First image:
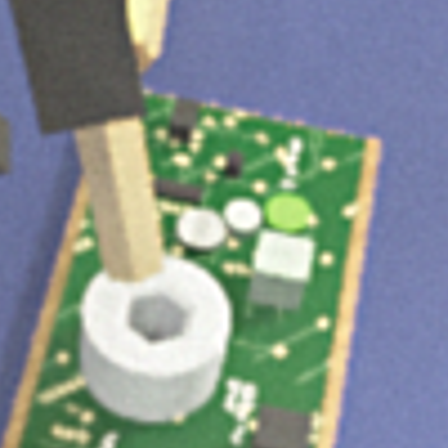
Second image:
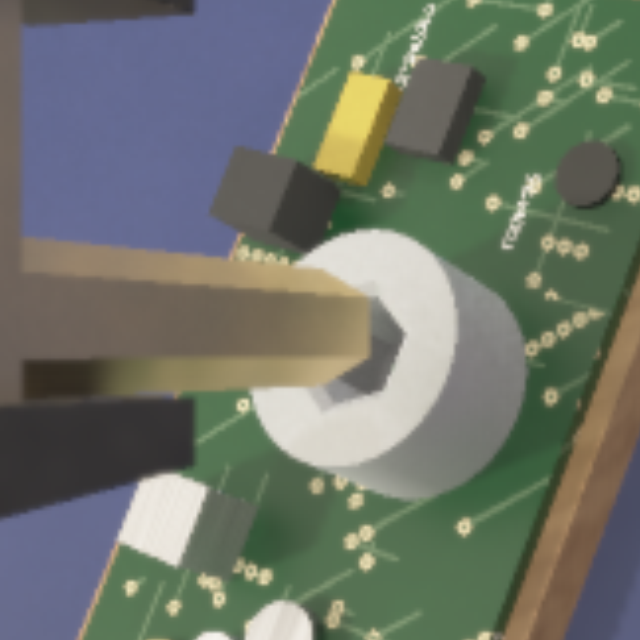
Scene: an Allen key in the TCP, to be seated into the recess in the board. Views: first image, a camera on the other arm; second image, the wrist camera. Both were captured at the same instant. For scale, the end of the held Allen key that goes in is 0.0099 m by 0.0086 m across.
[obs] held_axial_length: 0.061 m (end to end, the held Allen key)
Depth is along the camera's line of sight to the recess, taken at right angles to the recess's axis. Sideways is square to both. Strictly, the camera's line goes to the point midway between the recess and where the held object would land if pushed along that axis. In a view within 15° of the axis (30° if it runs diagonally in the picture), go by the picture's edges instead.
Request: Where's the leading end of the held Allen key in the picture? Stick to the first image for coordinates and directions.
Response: (135, 268)
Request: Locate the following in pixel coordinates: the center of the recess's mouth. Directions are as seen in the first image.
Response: (156, 313)
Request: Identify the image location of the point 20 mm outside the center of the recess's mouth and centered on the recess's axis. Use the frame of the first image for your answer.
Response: (169, 225)
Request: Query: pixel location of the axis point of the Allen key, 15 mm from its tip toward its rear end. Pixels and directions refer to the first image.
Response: (118, 180)
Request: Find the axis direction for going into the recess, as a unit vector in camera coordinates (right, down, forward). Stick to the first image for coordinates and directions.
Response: [-0.09, 0.48, 0.87]
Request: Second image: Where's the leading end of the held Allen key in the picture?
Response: (325, 327)
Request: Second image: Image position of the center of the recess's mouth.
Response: (349, 346)
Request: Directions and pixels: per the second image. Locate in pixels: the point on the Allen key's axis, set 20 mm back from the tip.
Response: (219, 324)
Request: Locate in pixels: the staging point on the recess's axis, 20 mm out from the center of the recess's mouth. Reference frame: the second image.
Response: (214, 275)
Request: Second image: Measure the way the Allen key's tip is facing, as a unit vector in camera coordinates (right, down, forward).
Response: [0.36, 0.00, 0.93]
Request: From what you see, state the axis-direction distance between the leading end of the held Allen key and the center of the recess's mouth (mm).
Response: 9.2 mm
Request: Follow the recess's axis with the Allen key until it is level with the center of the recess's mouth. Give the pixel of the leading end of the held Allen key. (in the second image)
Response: (383, 358)
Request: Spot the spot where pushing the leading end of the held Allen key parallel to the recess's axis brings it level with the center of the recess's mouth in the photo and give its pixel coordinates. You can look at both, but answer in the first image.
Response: (131, 307)
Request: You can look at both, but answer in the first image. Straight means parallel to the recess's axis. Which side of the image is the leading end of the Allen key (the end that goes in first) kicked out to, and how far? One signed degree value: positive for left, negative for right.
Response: -15.0°
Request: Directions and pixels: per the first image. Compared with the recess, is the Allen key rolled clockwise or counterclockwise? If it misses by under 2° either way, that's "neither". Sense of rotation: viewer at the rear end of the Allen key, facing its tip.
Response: counterclockwise
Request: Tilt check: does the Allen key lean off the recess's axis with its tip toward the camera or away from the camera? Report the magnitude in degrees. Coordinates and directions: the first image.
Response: toward, 14.5°
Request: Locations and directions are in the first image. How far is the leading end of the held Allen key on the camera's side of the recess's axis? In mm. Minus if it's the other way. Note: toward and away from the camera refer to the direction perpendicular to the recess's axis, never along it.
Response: -0.5
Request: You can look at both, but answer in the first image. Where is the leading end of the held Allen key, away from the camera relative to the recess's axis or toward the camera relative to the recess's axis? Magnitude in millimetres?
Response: away, 0.5 mm
